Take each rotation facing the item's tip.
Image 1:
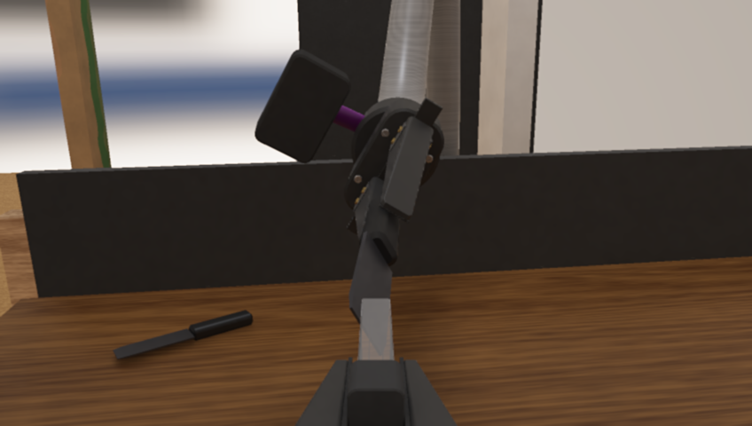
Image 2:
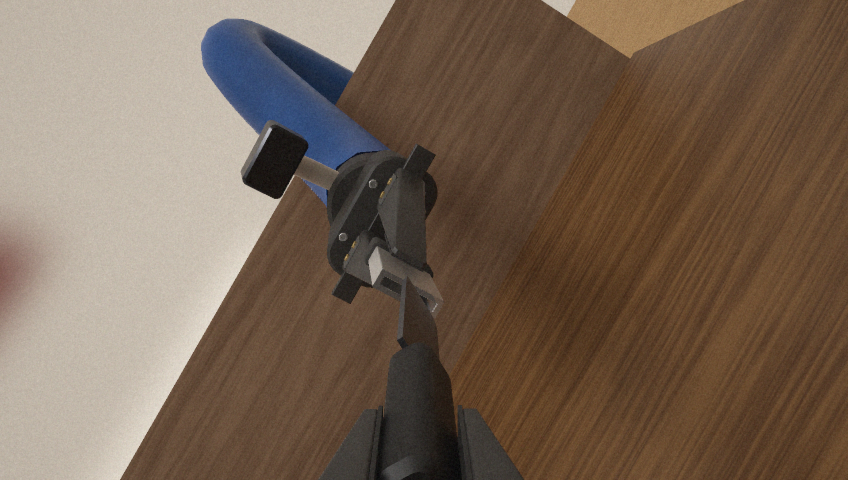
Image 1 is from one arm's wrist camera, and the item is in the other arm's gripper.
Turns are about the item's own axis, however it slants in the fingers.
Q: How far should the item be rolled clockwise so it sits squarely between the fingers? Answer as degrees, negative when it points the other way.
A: -30
